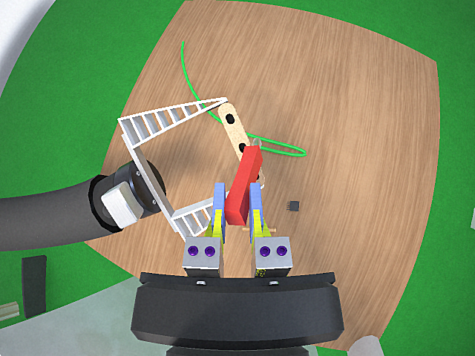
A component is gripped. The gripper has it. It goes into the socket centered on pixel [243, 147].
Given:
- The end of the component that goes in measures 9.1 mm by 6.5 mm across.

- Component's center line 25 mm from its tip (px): [251, 160]
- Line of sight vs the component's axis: 36 degrees
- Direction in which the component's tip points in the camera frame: [0.24, -0.69, 0.68]
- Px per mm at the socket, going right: 1.2
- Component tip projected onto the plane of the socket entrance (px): [257, 141]
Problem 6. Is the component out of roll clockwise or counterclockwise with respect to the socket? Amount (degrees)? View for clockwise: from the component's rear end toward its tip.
10 degrees clockwise
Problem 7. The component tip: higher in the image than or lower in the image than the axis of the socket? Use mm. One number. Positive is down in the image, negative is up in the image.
-5.8
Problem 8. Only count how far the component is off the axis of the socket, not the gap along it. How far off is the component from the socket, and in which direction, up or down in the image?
5.8 mm up
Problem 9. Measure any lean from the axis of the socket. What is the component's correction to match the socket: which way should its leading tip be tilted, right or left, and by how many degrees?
Left, 14 degrees
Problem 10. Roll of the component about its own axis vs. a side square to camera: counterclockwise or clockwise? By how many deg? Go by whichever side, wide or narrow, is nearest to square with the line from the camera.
27 degrees counterclockwise
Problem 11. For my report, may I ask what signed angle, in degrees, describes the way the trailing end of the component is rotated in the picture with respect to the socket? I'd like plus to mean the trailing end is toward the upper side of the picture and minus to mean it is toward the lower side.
-25°
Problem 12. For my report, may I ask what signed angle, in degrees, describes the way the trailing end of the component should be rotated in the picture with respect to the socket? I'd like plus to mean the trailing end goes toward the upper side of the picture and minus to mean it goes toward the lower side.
+25°
